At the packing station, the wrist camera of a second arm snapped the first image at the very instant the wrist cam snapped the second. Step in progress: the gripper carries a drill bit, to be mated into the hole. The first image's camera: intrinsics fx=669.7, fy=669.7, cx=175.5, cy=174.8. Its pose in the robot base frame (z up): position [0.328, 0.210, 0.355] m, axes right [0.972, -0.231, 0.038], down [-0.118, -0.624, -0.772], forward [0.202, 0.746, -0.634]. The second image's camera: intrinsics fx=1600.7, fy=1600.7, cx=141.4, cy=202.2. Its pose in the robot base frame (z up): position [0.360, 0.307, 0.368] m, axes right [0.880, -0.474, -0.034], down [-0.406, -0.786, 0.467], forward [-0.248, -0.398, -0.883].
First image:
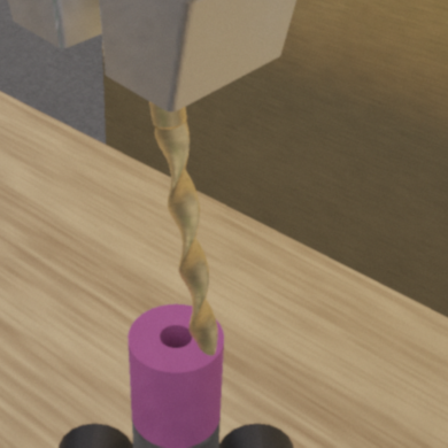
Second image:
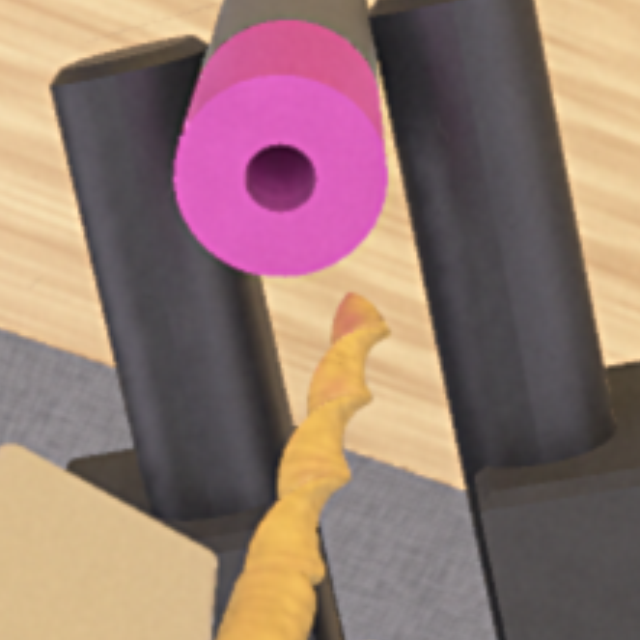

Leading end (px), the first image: (206, 347)
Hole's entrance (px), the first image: (176, 336)
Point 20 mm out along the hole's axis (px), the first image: (176, 213)
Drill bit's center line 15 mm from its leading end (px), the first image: (189, 246)
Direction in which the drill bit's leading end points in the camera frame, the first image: [0.14, 0.87, 0.47]
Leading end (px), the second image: (366, 314)
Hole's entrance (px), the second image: (280, 178)
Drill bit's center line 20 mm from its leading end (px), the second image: (313, 477)
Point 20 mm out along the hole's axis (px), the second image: (268, 305)
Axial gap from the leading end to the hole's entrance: 5.5 mm
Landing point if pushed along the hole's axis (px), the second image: (364, 279)
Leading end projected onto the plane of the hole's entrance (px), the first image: (205, 379)
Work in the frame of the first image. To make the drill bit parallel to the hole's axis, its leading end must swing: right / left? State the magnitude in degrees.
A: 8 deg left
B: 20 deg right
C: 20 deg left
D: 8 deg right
A
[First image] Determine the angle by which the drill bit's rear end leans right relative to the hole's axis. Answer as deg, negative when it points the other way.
-8
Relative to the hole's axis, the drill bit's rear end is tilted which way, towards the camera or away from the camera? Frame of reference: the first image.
Away
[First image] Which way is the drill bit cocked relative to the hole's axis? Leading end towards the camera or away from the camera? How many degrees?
2 deg towards
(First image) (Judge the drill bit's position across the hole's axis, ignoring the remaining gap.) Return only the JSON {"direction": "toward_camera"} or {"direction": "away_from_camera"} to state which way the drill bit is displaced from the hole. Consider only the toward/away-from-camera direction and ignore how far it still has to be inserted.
{"direction": "toward_camera"}
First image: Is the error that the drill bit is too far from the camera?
No
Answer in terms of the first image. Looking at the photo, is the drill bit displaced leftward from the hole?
No
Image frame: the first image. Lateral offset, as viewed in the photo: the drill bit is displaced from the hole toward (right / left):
Right
